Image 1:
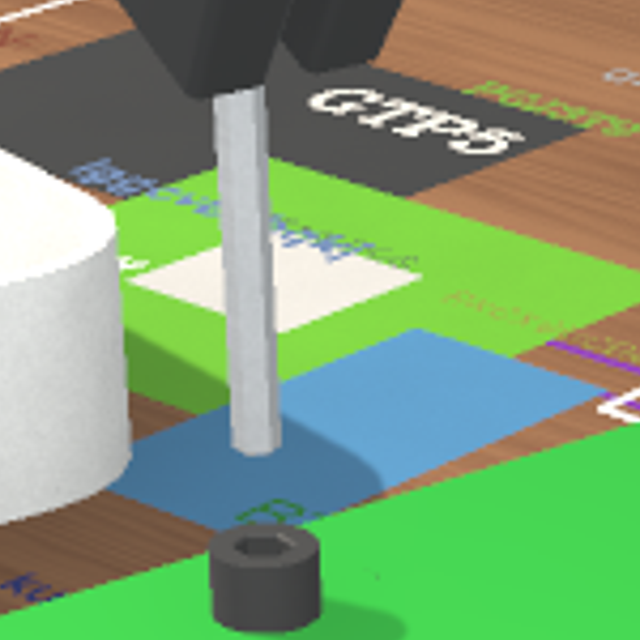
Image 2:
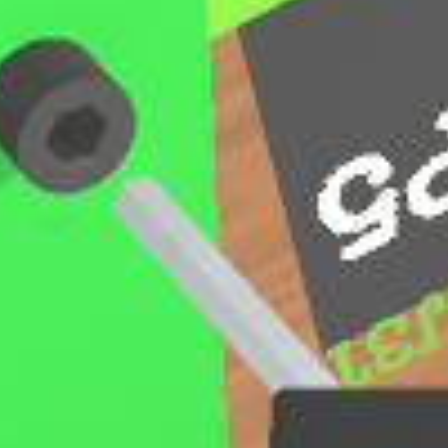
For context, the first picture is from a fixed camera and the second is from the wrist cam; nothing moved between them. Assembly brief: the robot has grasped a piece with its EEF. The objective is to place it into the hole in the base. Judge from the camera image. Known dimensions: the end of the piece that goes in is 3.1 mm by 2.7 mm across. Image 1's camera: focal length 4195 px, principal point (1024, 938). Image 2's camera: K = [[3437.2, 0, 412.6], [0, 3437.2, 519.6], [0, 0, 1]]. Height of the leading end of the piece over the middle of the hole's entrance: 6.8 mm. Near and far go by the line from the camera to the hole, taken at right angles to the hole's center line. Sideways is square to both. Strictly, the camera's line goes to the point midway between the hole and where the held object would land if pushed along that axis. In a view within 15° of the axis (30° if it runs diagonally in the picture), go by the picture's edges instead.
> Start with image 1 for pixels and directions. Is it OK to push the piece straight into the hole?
Yes. It's lined up and straight, so push it straight in.
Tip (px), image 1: (257, 448)
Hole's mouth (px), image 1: (263, 544)
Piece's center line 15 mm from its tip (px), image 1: (246, 228)
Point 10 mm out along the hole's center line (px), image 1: (256, 402)
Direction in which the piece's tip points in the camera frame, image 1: [-0.04, 0.87, 0.49]
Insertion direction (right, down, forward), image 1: [-0.04, 0.87, 0.49]
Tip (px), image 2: (136, 198)
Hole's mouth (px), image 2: (77, 137)
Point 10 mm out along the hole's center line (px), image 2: (159, 229)
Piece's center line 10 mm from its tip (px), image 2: (222, 294)
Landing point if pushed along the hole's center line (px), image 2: (80, 136)
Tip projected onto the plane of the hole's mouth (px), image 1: (262, 543)
